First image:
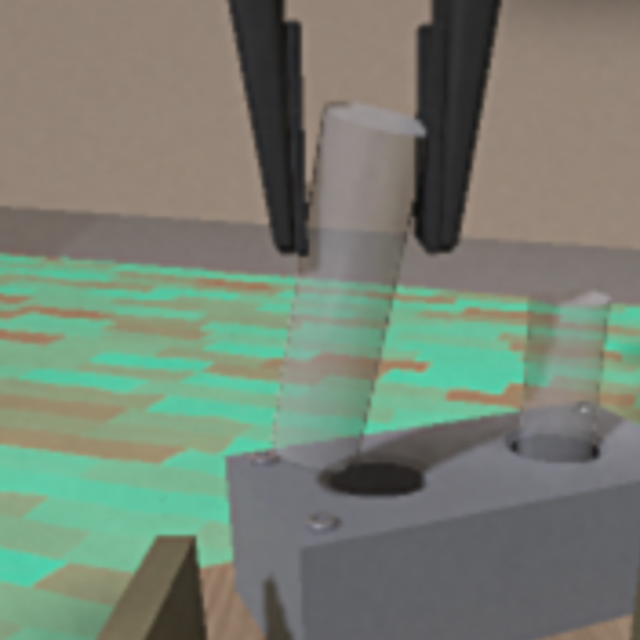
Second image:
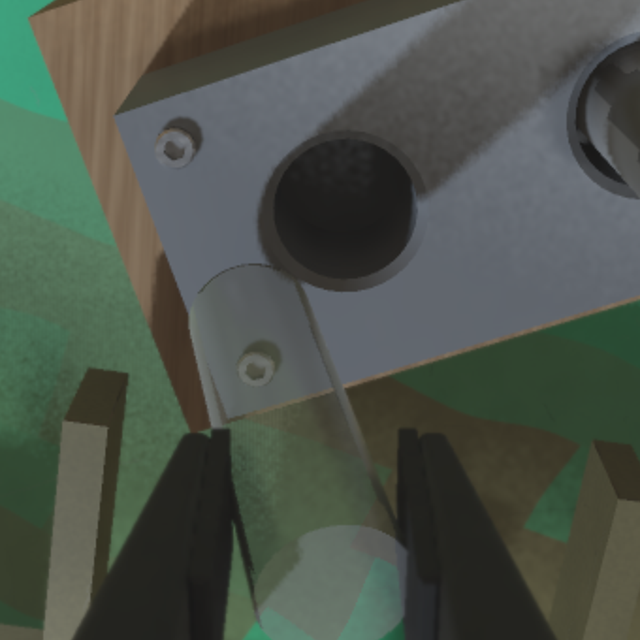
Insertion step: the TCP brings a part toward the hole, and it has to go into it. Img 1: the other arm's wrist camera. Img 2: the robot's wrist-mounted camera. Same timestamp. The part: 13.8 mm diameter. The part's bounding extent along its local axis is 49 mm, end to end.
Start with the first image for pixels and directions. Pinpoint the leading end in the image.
(314, 451)

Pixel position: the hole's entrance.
(378, 474)

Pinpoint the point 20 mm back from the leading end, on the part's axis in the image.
(336, 333)

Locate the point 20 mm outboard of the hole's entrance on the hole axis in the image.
(378, 360)

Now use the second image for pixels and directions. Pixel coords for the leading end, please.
(249, 315)

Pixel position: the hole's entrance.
(345, 213)

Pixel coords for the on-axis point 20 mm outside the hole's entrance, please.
(349, 263)

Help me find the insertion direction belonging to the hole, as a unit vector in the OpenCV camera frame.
[0.00, -0.37, 0.93]

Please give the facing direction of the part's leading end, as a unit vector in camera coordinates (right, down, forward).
[-0.18, -0.51, 0.84]

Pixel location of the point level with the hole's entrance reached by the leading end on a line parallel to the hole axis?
(252, 291)

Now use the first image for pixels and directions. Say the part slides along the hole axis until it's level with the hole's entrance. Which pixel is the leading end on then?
(316, 500)

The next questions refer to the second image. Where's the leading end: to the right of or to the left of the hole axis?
left

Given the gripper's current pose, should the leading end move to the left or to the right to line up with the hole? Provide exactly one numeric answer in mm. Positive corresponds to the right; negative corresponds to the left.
10.6

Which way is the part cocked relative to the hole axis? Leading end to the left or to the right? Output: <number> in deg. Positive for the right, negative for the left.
-11.0

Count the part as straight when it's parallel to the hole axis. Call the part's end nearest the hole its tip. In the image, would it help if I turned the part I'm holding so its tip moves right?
Yes

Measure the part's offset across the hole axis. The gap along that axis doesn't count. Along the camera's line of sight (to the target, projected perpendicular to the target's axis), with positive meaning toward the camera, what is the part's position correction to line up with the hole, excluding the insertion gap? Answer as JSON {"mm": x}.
{"mm": 10.0}

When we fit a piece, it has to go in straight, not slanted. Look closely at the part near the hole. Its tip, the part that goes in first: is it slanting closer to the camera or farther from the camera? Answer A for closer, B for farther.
A

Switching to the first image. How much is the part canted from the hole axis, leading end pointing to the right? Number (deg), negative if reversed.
-11.2

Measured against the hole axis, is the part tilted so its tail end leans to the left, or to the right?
right
